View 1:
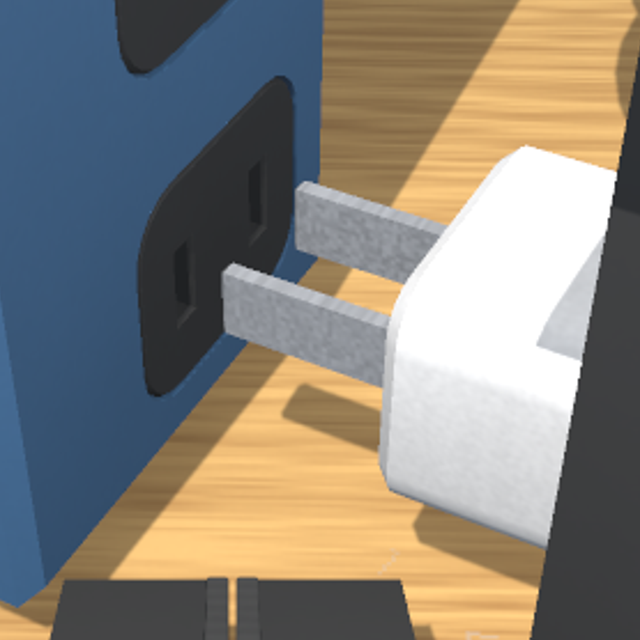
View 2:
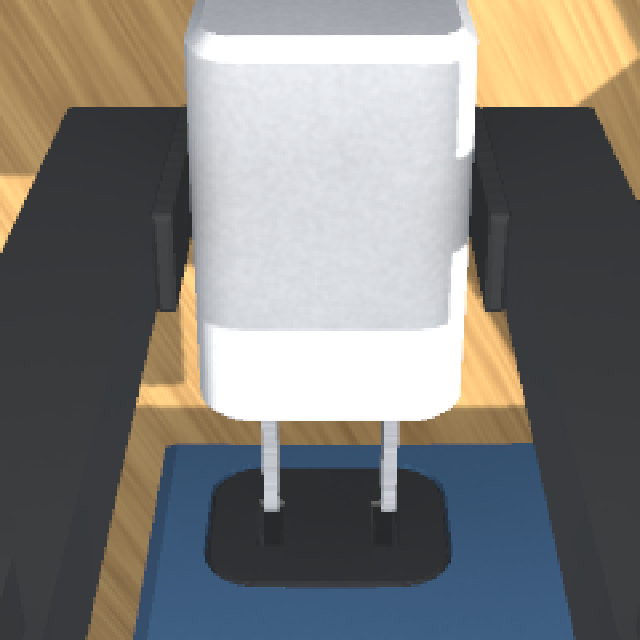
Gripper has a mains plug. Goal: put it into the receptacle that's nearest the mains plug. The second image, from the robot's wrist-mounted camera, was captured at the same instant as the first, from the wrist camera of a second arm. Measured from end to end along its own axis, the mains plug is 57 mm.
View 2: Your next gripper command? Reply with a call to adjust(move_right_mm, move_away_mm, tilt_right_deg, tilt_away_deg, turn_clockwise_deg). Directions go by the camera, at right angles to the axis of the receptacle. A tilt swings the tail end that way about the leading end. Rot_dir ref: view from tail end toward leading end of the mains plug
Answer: adjust(-0.2, 0.1, 0, 0, 0)

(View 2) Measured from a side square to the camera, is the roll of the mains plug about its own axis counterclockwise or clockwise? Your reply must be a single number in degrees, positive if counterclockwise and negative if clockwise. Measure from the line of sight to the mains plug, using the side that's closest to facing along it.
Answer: 0
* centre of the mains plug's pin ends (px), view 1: (261, 254)
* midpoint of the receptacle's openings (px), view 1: (222, 240)
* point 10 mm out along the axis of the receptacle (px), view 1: (326, 274)
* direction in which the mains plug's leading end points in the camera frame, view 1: [-0.87, -0.36, 0.33]
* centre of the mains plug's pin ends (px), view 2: (330, 495)
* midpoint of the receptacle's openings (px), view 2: (328, 522)
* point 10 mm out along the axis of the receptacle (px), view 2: (328, 452)
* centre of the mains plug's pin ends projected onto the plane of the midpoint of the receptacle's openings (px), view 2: (330, 523)
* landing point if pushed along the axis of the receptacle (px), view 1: (221, 240)

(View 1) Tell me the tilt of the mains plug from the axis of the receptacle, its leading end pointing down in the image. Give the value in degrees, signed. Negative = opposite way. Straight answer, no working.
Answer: 0
